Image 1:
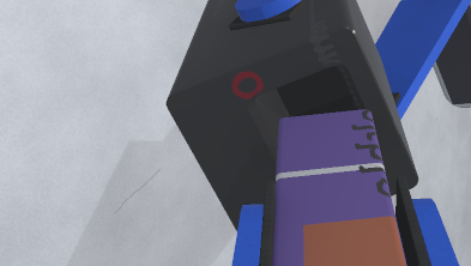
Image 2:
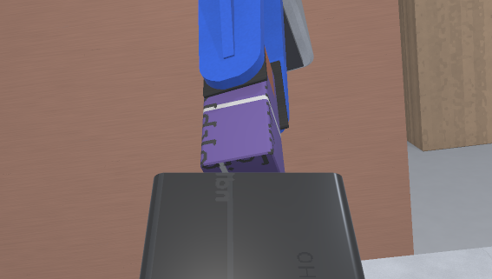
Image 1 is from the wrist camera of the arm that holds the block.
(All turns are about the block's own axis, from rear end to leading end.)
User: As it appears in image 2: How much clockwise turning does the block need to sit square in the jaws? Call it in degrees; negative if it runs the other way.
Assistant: -5
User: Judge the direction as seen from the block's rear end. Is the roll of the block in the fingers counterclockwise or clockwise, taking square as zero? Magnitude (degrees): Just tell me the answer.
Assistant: 5 degrees counterclockwise
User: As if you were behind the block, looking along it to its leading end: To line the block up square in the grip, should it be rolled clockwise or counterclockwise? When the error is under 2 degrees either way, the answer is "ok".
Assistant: Clockwise
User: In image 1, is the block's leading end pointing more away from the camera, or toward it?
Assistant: Away
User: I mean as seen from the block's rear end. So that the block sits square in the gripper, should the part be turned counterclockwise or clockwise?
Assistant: Clockwise
